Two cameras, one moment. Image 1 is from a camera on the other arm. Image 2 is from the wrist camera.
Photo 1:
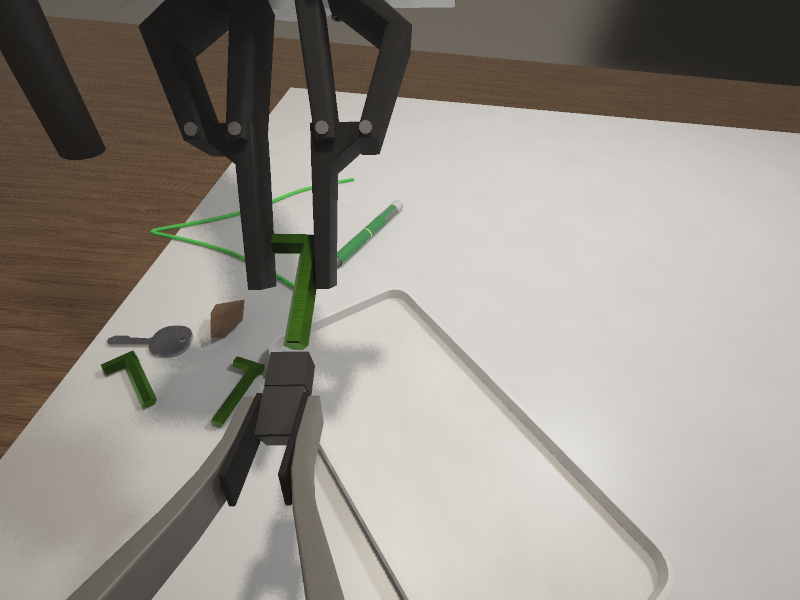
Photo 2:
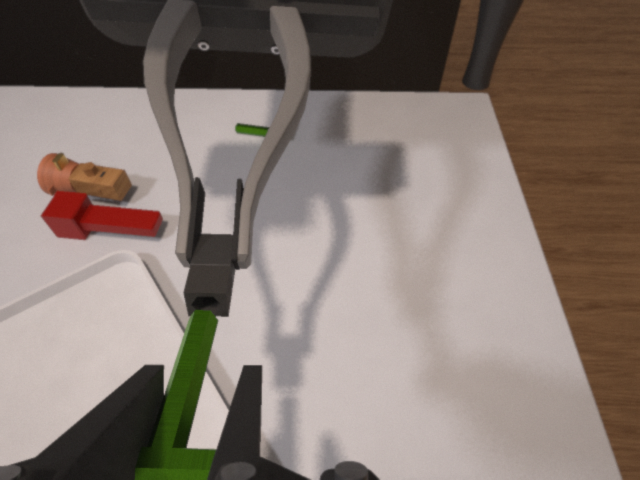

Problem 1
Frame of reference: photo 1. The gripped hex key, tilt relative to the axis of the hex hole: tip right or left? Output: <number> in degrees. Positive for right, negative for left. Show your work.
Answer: Tip at (295, 346)
30 mm back along its center line: (307, 274)
If it were straight, that would be at (306, 279)
The difference has a component of 0.6 px right
At about 2.61 px/mm, that's 0.6 / 2.61 = 0.2 mm
Its rear end leans asin(0.2 / 30) = 0° that way
Final answer: 0

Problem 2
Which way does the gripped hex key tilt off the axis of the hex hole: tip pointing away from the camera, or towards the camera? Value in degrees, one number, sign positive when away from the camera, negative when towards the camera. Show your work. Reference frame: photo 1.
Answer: Tip at (295, 346)
30 mm back along its center line: (307, 274)
If it were straight, that would be at (306, 279)
The difference has a component of 5.4 px towards the camera
At about 1.53 px/mm, that's 5.4 / 1.53 = 3.5 mm
Its rear end leans asin(3.5 / 30) = 7° that way, so its tip points away from the camera
Final answer: 7
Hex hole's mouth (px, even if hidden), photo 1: (293, 359)
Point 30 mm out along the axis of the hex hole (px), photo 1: (304, 289)
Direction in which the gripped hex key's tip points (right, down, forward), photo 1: [-0.02, 0.88, -0.47]
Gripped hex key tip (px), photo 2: (204, 318)
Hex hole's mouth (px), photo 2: (206, 305)
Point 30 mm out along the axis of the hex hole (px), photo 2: (188, 396)
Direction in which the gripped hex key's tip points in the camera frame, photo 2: [0.00, -0.59, 0.81]
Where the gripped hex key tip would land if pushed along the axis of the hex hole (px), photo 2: (206, 305)
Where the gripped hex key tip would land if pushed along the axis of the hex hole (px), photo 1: (293, 359)

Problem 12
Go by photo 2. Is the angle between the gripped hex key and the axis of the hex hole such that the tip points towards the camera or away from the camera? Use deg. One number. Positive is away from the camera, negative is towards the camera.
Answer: 6
